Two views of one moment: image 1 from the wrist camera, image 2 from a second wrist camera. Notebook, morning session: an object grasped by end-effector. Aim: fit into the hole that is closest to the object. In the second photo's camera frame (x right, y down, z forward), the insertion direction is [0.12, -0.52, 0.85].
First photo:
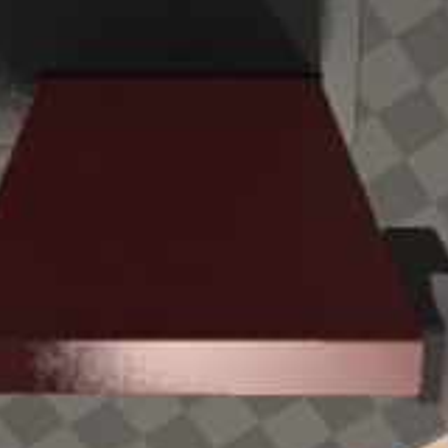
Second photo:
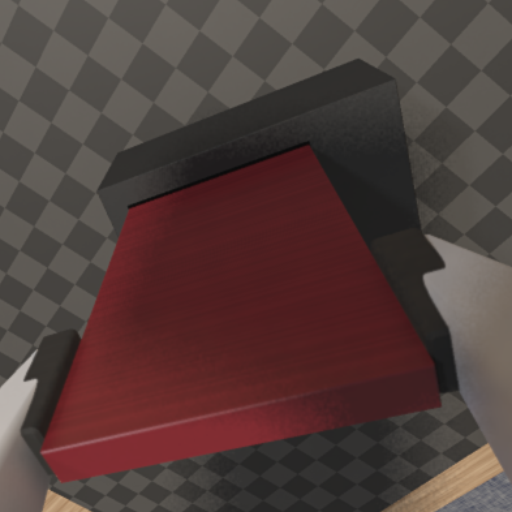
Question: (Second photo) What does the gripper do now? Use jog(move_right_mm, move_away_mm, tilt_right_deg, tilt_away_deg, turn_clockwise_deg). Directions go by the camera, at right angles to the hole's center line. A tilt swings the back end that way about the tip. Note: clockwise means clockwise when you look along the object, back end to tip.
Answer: jog(-0.1, 0.1, 0, 0, 0)
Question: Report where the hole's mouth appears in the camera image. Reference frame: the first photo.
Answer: (181, 91)
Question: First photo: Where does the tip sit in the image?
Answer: (180, 94)
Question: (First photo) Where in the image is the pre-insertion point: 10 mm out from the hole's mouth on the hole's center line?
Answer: (181, 111)
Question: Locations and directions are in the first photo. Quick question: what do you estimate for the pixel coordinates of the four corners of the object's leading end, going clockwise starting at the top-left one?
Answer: (41, 77), (319, 77), (318, 111), (42, 111)
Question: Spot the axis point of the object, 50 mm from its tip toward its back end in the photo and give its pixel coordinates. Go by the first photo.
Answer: (180, 223)
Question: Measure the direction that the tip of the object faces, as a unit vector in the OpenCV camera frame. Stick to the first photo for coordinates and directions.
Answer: [0.01, -0.25, 0.97]
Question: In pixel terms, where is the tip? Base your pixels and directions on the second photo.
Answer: (218, 189)
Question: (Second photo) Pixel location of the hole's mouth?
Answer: (217, 187)
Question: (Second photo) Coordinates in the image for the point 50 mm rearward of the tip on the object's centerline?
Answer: (220, 291)
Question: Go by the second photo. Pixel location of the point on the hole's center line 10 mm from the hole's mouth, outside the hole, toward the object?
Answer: (218, 202)
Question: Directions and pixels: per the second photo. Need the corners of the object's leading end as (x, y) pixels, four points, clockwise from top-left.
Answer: (129, 208), (308, 144), (314, 168), (138, 228)
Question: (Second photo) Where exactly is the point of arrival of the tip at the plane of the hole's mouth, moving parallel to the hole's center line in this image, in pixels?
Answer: (218, 187)
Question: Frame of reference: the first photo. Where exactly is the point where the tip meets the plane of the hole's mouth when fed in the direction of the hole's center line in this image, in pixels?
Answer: (180, 92)
